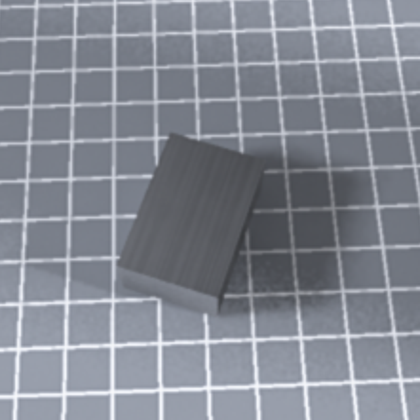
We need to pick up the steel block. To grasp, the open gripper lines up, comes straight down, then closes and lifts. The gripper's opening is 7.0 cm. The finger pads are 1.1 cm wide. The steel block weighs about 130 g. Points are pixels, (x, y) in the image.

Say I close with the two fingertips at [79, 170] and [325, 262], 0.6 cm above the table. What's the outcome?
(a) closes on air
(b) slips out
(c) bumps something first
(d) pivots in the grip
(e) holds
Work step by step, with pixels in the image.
Way in: clear.
The fingers overlap it by 1.0 cm from their tips.
Width at the pads: 2.6 cm
Once gripped, the pads press on it head-on.
Weight: about 130 g
Center of mass: [193, 224], 0.4 cm horizontally from the middle of where it's gripped
The pads can hold that.
Answer: e
